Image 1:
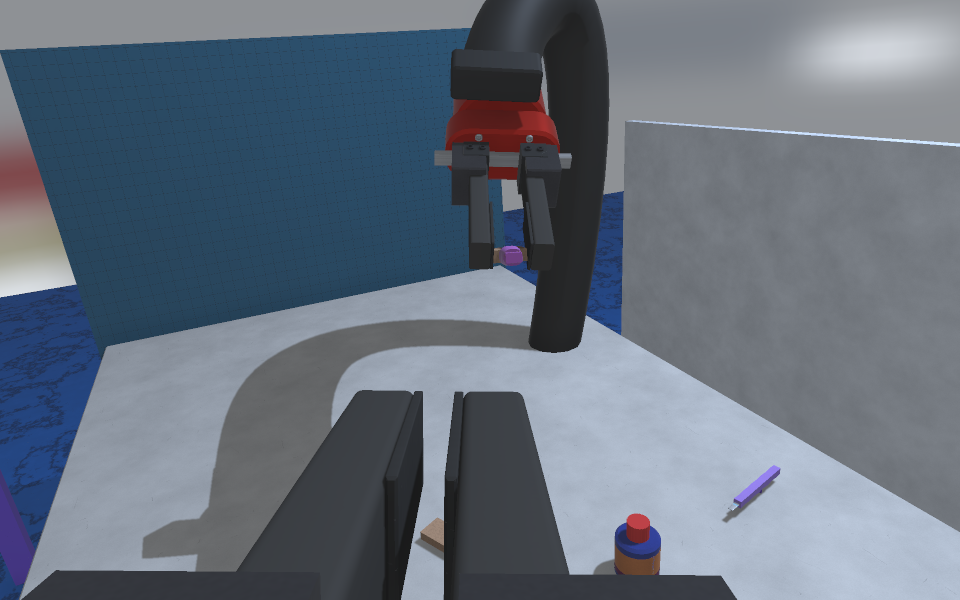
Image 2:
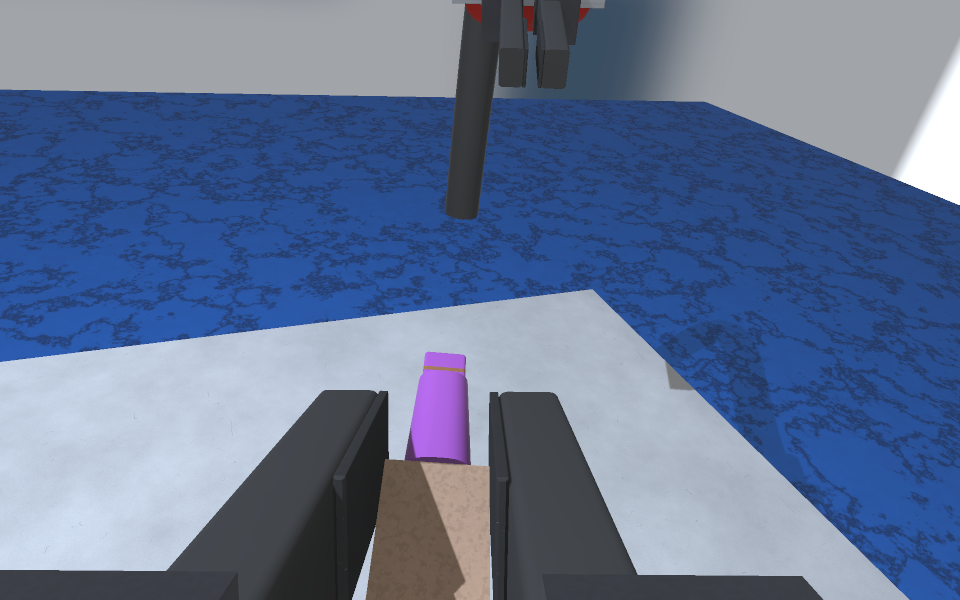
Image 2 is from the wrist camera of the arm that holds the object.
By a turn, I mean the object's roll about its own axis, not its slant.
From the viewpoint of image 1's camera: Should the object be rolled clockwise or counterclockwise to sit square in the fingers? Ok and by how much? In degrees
Clockwise, 5.6°
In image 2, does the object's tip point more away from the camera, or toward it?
Away
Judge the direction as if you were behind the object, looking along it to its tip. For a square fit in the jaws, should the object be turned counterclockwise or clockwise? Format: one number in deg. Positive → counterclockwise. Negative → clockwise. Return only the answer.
5.6
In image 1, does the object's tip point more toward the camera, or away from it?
Toward
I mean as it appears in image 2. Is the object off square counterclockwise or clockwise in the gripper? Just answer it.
Clockwise
